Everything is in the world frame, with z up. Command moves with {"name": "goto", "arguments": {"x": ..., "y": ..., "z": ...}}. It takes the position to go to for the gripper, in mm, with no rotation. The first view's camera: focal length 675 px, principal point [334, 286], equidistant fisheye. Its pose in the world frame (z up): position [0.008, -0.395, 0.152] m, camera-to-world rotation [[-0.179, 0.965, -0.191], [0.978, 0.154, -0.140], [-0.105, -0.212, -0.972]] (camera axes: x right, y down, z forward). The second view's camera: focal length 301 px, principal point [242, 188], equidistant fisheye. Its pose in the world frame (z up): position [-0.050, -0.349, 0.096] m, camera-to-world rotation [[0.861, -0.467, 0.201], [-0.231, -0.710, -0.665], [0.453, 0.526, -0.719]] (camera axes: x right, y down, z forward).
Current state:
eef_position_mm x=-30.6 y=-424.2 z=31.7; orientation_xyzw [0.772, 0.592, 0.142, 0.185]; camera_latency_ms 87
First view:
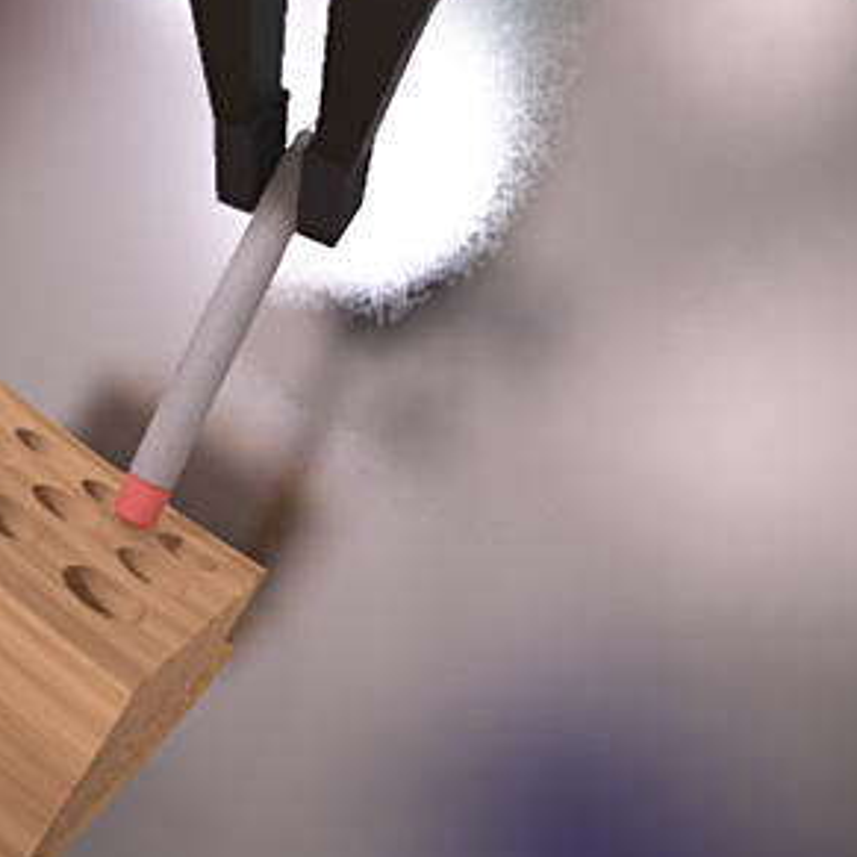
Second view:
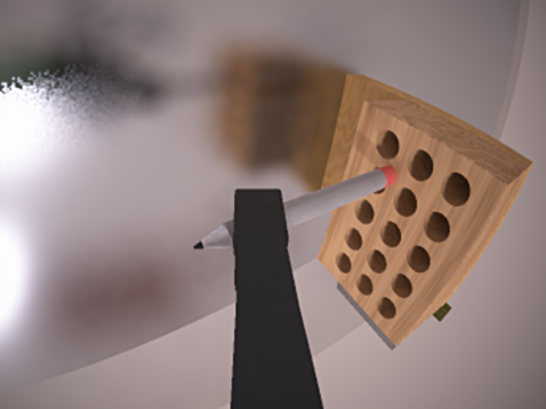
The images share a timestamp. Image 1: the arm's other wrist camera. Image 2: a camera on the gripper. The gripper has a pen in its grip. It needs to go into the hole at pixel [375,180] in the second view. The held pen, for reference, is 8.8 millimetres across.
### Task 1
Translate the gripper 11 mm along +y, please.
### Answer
{"name": "goto", "arguments": {"x": -30.6, "y": -413.2, "z": 31.7}}

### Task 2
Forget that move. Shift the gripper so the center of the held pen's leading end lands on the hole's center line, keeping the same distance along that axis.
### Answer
{"name": "goto", "arguments": {"x": -33.5, "y": -432.0, "z": 24.0}}
